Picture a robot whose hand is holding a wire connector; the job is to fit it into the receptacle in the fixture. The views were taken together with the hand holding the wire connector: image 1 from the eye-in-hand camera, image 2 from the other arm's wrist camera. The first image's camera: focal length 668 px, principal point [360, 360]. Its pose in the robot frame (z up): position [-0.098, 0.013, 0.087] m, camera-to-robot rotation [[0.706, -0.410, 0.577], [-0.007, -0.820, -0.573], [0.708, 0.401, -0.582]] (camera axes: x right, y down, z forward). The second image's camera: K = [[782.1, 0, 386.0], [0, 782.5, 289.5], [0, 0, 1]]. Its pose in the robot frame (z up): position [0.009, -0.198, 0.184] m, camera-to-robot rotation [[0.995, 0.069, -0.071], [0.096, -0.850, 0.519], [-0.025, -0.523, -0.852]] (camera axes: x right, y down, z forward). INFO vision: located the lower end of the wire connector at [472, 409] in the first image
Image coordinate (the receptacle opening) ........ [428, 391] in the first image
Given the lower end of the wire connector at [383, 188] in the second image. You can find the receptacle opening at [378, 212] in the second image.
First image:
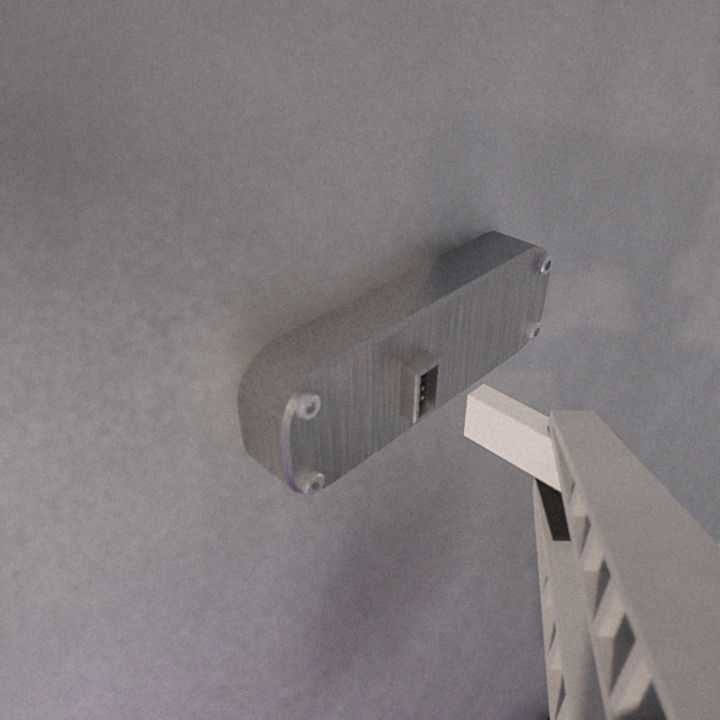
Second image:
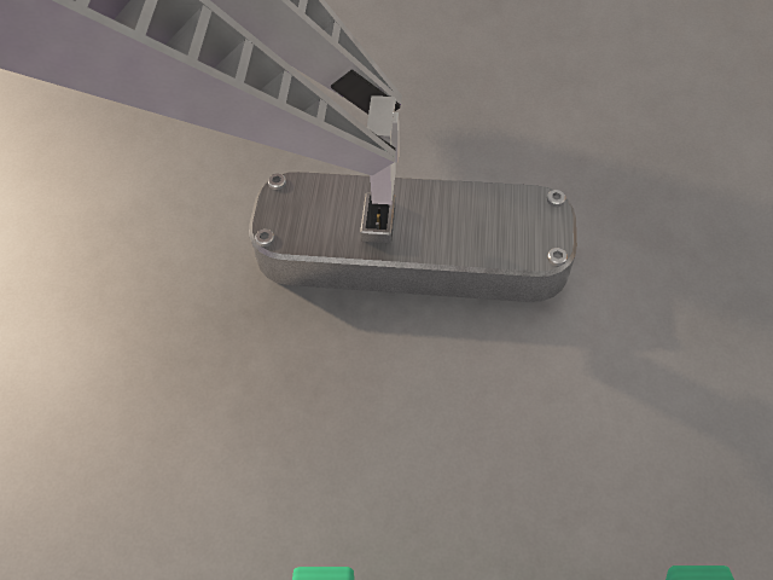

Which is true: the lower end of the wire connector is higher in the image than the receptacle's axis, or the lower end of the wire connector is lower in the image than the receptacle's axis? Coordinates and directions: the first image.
Higher
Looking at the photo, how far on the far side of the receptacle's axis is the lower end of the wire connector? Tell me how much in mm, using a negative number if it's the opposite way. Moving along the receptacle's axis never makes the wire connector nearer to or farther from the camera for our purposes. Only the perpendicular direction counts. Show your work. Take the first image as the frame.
The first image: tip at [472, 409], receptacle at [428, 391]
The second image: tip at [383, 188], receptacle at [378, 212]
Let g be the gap along the axis, d the offset away from the first image's camera, and s the offset downward in the first image
s ≈ -1.3 mm
In the first image it looks 9.5 mm out along the axis: 0.87 g + 0.49 d = 9.5
In the second image it looks 5.9 mm out along the axis: 0.61 g - 0.63 d - 0.49 s = 5.9
Solving: g = 10.1 mm, d = 1.4 mm
Answer: 1.4
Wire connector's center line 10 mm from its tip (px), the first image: [513, 431]
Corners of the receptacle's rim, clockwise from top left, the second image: [369, 195], [390, 196], [386, 229], [365, 228]
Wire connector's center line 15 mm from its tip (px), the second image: [382, 148]
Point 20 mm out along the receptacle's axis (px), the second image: [375, 162]
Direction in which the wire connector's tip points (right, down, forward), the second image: [0.02, 0.52, 0.85]
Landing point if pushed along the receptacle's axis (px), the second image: [384, 212]
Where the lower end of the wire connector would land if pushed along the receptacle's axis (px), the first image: [433, 387]
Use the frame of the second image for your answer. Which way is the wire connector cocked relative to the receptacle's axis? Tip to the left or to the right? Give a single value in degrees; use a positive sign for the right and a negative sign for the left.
0
